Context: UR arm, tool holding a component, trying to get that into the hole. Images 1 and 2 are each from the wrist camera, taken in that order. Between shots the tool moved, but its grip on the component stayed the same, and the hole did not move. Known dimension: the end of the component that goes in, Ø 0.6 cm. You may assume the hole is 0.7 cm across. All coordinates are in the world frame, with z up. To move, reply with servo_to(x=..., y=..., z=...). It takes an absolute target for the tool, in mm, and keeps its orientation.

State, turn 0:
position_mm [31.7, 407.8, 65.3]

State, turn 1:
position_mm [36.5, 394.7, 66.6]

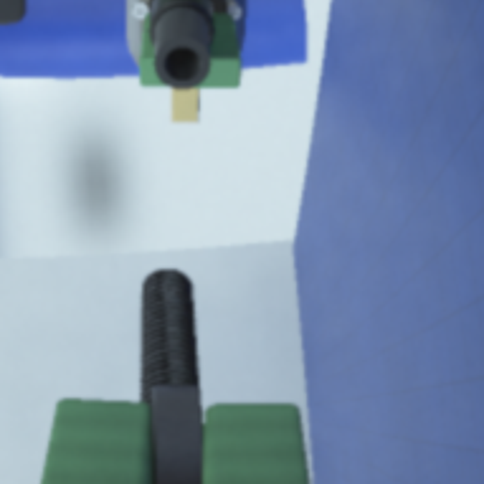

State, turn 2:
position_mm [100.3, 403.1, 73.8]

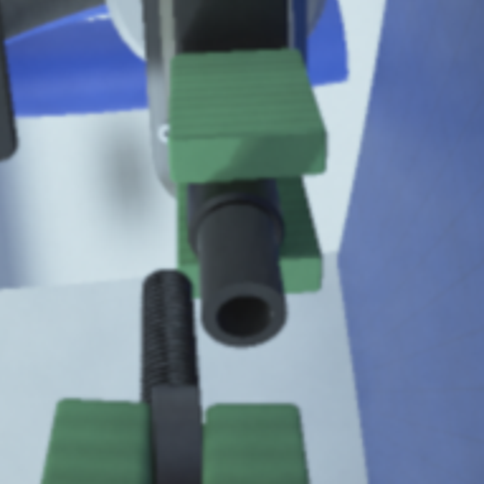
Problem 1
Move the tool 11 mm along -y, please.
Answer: servo_to(x=100.3, y=392.1, z=73.8)
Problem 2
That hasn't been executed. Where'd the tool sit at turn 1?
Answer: [36.5, 394.7, 66.6]
